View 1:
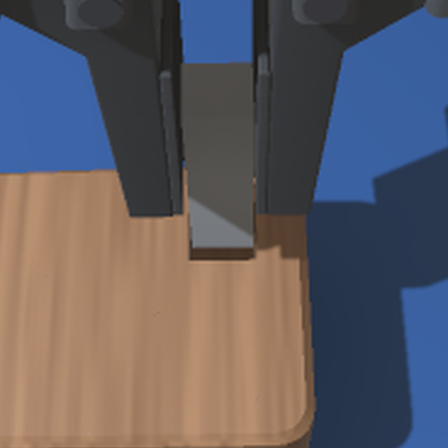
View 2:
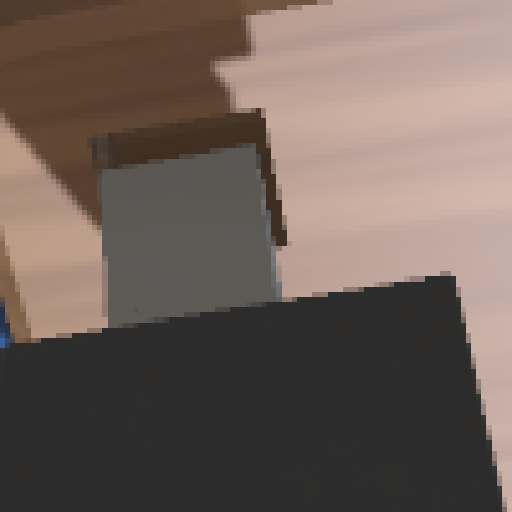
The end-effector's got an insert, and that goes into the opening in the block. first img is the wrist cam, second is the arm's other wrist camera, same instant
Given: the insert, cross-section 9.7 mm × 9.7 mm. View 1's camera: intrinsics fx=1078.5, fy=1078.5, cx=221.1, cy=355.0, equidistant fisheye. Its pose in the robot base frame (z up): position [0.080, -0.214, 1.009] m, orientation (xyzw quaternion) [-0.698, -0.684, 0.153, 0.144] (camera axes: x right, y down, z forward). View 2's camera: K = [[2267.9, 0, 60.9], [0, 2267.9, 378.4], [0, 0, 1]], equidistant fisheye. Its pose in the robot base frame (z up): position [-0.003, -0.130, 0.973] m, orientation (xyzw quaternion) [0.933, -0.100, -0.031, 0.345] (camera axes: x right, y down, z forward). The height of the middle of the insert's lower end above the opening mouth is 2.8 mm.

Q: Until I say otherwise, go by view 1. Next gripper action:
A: It's lined up and straight, so slide it straight in.
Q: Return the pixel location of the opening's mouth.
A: (222, 231)
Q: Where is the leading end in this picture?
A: (222, 221)
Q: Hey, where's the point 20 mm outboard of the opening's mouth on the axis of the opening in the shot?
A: (220, 162)
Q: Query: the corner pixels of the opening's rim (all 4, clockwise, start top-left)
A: (189, 203), (255, 202), (257, 259), (188, 261)
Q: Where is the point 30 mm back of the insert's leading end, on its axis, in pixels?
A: (218, 109)
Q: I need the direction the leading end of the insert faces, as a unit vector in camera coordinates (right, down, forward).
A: [0.02, 0.41, 0.91]
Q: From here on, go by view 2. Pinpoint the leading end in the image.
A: (190, 219)
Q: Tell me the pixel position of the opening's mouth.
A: (190, 192)
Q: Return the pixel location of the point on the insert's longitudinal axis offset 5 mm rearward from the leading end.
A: (195, 268)
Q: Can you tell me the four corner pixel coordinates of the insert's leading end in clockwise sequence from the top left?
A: (99, 171), (255, 144), (278, 266), (128, 291)
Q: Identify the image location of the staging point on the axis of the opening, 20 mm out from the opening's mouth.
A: (210, 398)
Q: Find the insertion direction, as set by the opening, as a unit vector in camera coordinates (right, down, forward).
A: [-0.01, -0.65, 0.76]
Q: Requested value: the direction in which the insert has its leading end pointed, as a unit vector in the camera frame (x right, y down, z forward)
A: [-0.01, -0.65, 0.76]
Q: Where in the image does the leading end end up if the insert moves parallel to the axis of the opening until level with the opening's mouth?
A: (188, 193)
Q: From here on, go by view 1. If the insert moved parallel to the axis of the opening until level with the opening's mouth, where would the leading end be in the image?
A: (222, 230)
